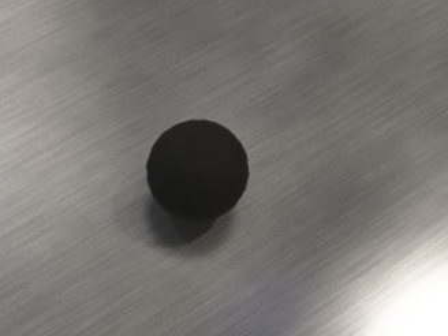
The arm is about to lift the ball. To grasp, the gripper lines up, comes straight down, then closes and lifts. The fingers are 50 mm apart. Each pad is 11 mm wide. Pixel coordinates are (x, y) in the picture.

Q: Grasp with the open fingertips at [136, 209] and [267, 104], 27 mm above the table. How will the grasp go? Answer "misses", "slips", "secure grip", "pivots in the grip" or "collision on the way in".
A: slips
